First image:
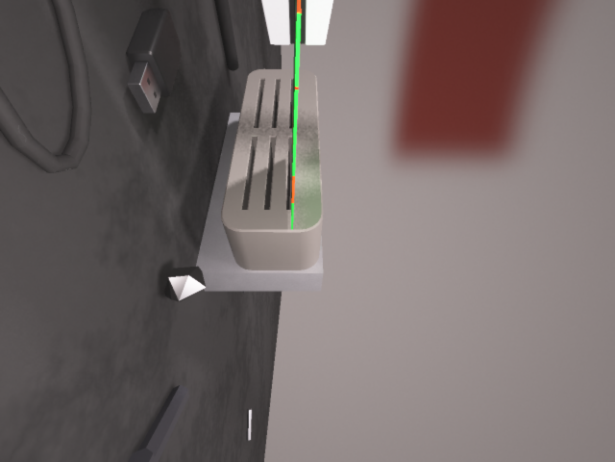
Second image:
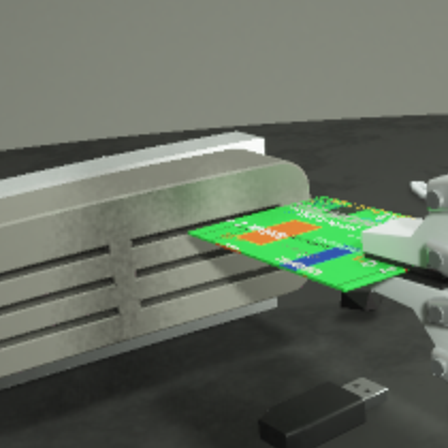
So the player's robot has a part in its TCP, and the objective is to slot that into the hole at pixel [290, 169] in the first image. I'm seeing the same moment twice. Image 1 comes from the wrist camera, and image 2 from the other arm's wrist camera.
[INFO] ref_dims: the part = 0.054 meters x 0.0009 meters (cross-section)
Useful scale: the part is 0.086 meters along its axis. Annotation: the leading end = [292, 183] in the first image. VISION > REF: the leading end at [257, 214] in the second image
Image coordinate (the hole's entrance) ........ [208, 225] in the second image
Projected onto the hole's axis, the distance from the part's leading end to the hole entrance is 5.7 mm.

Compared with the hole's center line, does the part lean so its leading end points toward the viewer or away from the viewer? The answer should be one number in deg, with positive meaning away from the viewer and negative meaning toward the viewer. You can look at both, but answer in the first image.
4
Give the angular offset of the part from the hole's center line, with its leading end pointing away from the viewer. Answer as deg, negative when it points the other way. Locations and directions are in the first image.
4
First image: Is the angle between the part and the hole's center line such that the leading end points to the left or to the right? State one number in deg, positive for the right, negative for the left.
-2
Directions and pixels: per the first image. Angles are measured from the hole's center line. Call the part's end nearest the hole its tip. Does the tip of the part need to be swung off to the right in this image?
Yes.
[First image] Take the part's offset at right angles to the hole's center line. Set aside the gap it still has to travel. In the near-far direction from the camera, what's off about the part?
It's too near the camera.
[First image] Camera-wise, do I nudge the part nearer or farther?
farther
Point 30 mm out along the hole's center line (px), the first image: [288, 120]
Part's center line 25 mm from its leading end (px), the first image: [293, 144]
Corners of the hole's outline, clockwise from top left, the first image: [289, 136], [293, 136], [291, 209], [286, 208]
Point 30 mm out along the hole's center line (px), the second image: [248, 245]
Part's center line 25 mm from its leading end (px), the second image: [298, 225]
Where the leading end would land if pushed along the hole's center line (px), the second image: [250, 211]
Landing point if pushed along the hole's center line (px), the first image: [292, 191]
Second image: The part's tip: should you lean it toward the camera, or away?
away
